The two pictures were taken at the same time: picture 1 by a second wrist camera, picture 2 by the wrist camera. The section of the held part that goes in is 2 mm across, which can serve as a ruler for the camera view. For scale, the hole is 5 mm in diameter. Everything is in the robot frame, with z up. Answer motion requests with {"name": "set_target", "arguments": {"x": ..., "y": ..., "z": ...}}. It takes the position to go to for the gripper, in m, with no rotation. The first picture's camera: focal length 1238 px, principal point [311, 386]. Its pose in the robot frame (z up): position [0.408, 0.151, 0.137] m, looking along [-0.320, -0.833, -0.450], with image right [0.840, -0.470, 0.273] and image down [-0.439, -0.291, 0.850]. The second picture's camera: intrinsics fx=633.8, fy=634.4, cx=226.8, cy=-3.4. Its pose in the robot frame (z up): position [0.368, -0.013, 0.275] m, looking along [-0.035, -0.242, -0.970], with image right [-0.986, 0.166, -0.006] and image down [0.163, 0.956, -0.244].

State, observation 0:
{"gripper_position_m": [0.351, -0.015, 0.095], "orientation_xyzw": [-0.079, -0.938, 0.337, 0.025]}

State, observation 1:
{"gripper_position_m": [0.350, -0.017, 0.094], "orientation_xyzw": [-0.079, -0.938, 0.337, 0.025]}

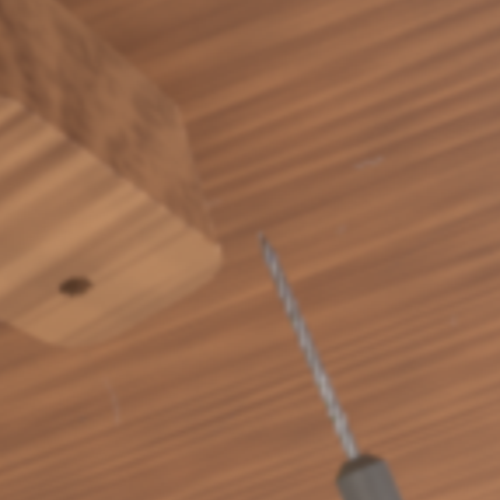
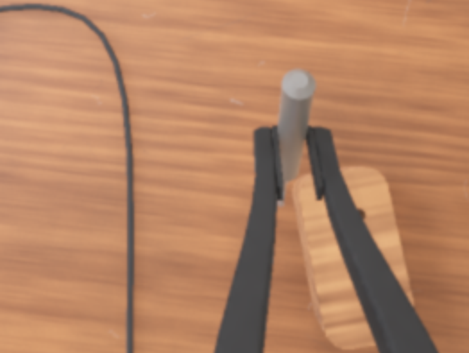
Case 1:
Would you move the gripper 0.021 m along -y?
{"name": "set_target", "arguments": {"x": 0.350, "y": -0.038, "z": 0.094}}
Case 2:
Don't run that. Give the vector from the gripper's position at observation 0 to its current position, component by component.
[-0.001, -0.002, -0.001]
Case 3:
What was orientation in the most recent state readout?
[-0.079, -0.938, 0.337, 0.025]
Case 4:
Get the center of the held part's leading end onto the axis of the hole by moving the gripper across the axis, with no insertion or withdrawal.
{"name": "set_target", "arguments": {"x": 0.322, "y": -0.009, "z": 0.094}}
